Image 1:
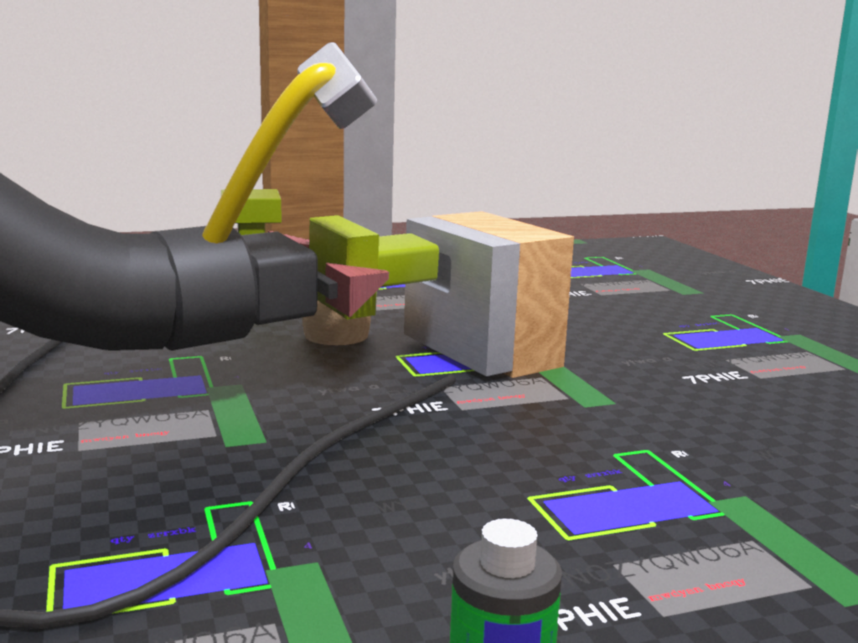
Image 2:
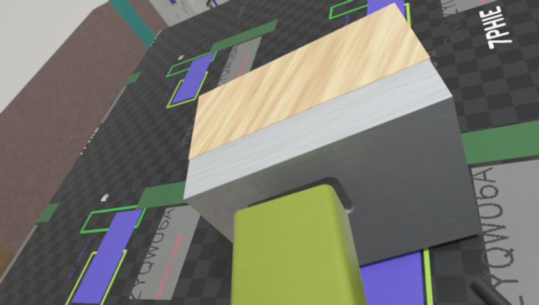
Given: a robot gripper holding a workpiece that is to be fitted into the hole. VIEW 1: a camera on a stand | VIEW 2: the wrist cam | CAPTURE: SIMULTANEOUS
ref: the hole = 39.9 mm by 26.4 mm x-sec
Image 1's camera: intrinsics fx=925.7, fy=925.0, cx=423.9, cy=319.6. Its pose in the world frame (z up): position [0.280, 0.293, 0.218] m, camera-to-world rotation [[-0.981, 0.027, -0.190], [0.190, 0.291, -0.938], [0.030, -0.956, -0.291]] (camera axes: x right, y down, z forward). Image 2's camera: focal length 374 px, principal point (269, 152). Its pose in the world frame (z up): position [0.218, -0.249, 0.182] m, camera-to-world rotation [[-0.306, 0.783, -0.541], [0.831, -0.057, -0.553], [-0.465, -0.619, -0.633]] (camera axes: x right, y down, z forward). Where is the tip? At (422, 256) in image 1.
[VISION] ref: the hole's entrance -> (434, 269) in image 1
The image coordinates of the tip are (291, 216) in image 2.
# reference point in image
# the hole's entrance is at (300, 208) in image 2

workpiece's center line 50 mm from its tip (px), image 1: (359, 264)
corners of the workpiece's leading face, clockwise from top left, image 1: (408, 232), (439, 245), (436, 281), (406, 266)
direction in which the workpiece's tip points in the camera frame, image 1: [0.84, -0.14, 0.53]
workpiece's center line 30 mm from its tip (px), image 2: (298, 293)
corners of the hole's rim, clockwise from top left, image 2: (243, 206), (334, 174), (357, 210), (272, 237)
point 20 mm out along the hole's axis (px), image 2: (305, 251)
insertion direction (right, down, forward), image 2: [-0.03, -0.70, 0.71]
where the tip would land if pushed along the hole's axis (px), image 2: (290, 195)
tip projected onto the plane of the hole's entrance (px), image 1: (434, 255)

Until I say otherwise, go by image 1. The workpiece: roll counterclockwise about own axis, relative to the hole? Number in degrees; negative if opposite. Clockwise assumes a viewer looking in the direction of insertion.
-3

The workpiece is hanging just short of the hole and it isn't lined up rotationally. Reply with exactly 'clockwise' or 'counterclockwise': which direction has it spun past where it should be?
clockwise

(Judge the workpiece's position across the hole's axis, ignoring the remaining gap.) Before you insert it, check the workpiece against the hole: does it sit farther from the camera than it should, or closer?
Closer

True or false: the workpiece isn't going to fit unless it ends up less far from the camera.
False
